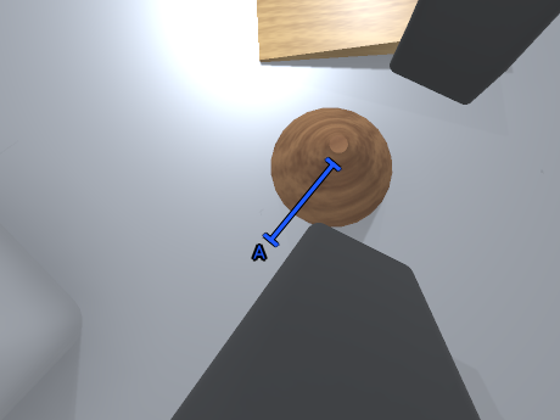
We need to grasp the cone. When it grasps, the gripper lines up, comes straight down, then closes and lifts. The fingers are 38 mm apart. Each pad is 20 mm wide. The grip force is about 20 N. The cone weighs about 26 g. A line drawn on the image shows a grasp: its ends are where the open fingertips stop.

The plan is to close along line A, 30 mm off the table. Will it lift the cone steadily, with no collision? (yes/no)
no
